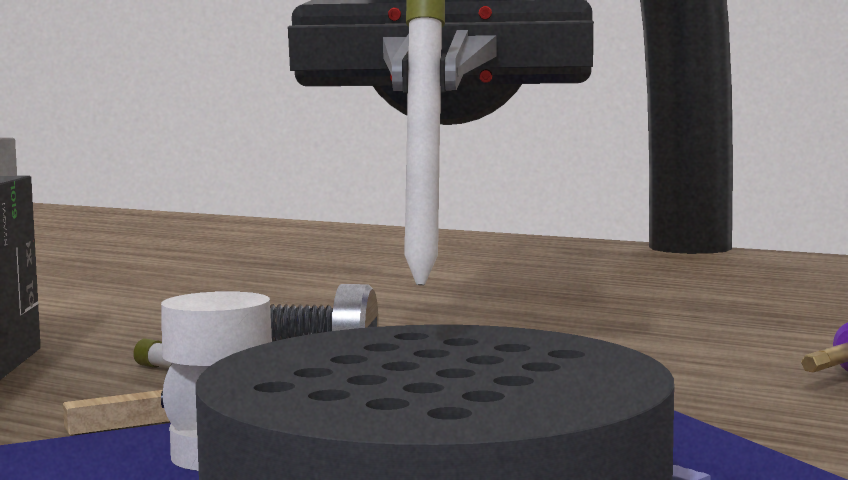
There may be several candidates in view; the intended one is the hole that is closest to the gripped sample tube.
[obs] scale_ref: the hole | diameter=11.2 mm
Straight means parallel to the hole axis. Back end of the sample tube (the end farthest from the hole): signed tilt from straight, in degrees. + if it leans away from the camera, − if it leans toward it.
18°
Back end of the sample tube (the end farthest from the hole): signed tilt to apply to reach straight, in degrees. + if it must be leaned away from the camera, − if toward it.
-18°
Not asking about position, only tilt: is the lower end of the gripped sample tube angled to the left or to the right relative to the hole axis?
Left
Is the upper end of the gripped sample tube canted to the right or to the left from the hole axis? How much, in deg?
Right, 2°
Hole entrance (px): [432, 353]
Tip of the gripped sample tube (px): [420, 284]
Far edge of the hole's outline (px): [431, 349]
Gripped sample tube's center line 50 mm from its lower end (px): [423, 123]
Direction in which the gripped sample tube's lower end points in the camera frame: [-0.02, 0.98, -0.18]
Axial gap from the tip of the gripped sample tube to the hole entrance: 21.1 mm
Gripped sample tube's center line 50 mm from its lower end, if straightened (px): [418, 116]
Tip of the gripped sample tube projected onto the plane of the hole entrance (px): [421, 353]
